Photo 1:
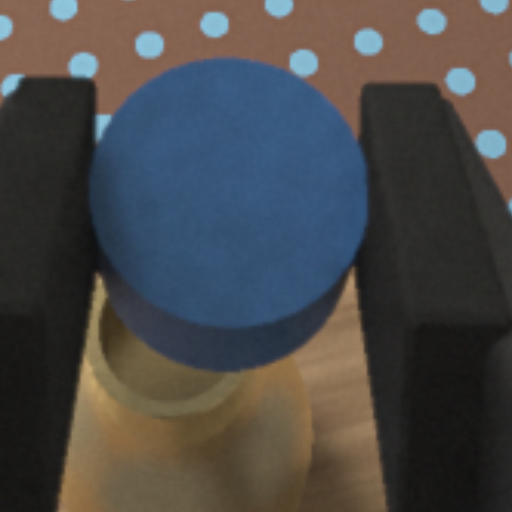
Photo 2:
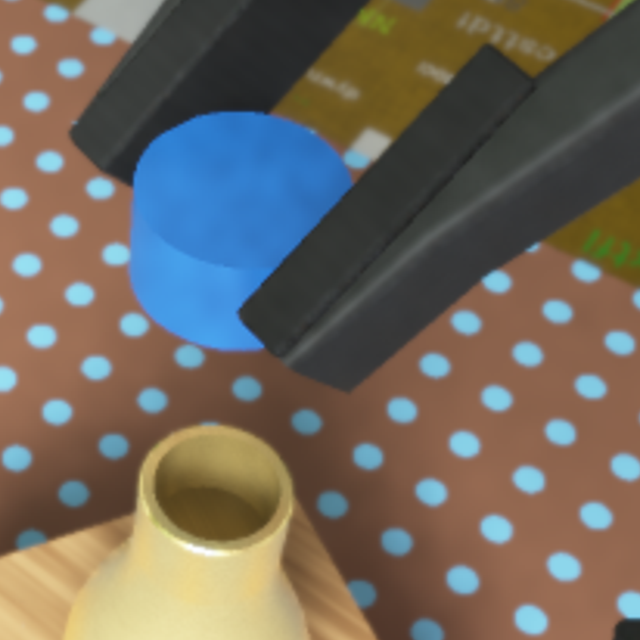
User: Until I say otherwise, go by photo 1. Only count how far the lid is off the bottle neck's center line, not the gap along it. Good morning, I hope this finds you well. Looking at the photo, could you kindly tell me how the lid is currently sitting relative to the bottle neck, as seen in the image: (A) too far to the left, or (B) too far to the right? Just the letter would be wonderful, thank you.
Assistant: B
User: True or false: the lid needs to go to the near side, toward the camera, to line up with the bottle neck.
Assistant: False
